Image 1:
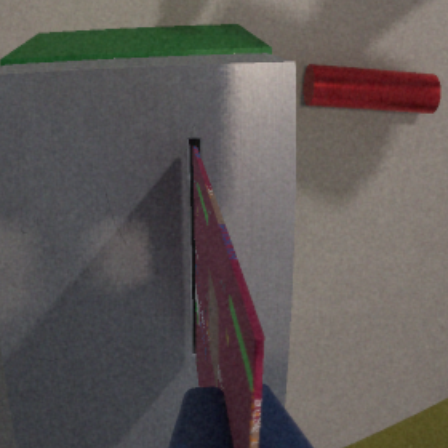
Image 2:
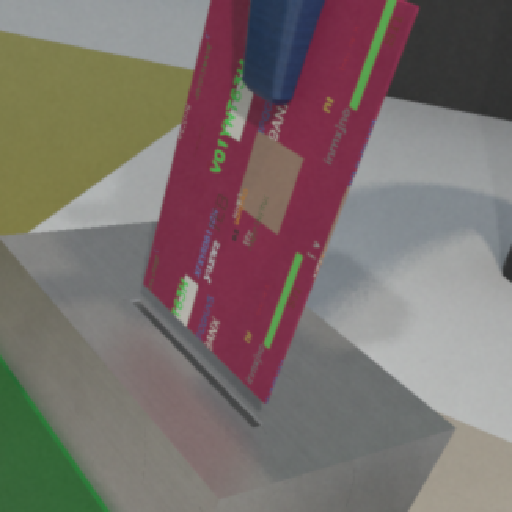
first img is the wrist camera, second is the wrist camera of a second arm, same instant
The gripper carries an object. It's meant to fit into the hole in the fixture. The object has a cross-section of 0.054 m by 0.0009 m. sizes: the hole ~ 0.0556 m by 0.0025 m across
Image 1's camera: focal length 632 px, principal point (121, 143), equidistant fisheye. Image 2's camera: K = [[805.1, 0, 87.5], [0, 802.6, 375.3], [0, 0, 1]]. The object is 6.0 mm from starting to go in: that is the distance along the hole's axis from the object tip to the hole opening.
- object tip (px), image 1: (197, 261)
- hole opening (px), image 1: (197, 253)
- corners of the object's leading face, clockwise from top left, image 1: (192, 152), (196, 152), (199, 356), (195, 357)
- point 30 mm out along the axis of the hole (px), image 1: (207, 308)
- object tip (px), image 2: (199, 338)
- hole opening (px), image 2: (191, 357)
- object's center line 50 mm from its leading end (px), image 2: (256, 148)
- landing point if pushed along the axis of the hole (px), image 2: (193, 358)
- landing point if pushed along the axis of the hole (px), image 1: (195, 251)
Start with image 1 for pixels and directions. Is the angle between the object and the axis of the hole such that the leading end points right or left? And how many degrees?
0°
